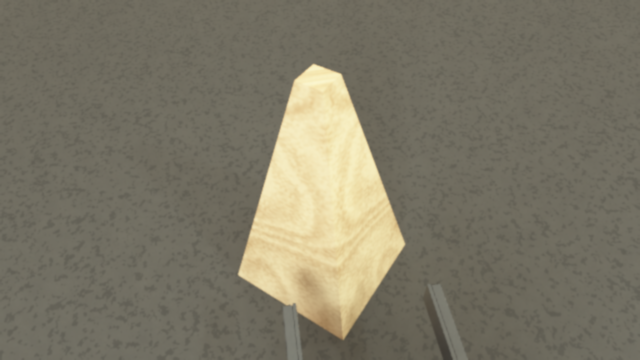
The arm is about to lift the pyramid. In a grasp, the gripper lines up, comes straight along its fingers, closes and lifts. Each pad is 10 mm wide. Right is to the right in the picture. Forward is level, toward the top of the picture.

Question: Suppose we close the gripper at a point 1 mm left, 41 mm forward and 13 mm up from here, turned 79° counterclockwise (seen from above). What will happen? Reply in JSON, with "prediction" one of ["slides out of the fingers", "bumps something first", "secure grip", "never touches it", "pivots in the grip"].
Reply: {"prediction": "slides out of the fingers"}
